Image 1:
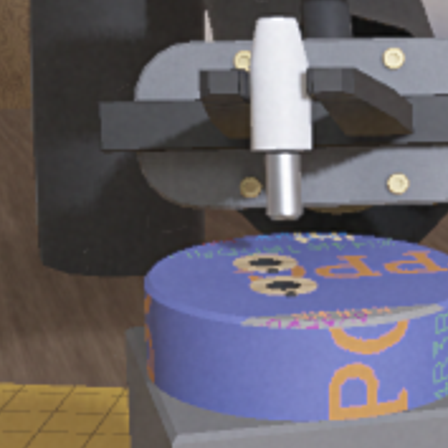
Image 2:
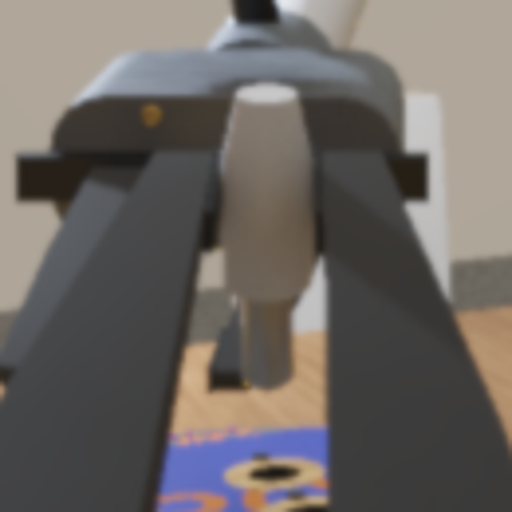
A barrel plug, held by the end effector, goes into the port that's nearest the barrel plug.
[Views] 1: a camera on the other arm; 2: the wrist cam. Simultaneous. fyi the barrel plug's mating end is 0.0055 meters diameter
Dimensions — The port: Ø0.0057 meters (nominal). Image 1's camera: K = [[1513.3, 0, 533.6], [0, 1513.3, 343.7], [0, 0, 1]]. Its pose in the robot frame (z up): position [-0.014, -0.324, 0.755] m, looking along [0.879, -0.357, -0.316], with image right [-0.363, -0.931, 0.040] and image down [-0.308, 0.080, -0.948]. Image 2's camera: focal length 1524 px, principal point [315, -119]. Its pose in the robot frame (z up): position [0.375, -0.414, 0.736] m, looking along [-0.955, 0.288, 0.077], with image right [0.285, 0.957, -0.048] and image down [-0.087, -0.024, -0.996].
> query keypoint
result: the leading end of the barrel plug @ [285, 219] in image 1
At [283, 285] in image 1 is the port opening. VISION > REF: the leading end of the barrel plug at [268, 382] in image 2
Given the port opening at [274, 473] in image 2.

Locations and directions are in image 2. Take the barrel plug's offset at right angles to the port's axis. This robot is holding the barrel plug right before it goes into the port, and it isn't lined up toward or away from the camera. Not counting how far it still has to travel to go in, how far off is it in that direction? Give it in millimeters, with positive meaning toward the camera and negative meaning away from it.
+3 mm

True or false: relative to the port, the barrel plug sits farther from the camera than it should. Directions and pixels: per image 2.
False

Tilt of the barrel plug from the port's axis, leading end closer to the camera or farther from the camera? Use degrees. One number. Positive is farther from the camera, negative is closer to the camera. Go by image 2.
+13

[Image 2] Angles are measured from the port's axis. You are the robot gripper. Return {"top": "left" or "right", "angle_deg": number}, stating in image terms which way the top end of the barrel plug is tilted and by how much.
{"top": "right", "angle_deg": 2}

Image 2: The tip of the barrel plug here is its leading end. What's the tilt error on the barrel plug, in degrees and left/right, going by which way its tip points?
2° left
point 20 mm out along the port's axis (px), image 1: [281, 161]
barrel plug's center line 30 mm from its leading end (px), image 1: [276, 27]
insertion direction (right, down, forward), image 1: [-0.04, 0.95, 0.32]
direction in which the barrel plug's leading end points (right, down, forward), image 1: [0.03, 1.00, 0.09]
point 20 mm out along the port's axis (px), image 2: [265, 280]
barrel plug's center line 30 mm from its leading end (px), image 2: [266, 104]
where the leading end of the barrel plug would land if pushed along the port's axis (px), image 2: [272, 482]
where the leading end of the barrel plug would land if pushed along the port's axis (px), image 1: [285, 280]
